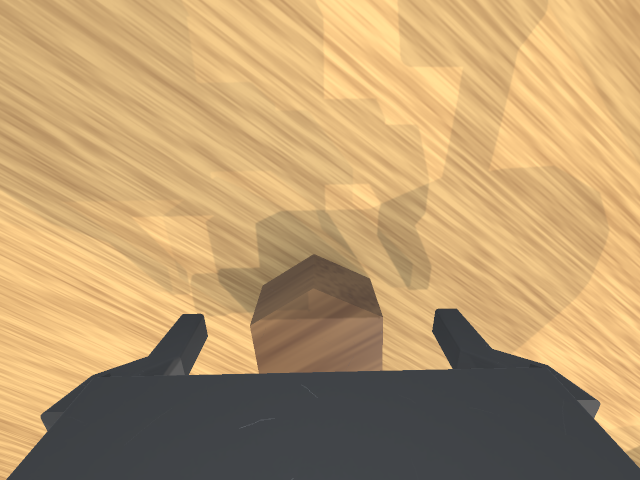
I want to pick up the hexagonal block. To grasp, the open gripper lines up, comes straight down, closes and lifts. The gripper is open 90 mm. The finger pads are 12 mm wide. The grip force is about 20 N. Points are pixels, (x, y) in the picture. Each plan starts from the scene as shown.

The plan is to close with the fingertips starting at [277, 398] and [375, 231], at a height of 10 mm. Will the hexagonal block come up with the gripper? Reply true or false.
true

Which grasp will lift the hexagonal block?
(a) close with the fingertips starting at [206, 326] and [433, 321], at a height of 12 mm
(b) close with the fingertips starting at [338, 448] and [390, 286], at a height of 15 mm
(a)

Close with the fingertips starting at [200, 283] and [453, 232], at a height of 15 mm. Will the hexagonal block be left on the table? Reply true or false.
true

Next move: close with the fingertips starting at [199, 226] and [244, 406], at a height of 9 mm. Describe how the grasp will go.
The fingers miss it, and close on air.

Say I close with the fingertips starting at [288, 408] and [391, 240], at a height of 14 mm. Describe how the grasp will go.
It's held firmly, and lifts cleanly.

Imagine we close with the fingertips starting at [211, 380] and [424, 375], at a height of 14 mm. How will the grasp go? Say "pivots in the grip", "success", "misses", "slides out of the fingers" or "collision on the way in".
slides out of the fingers
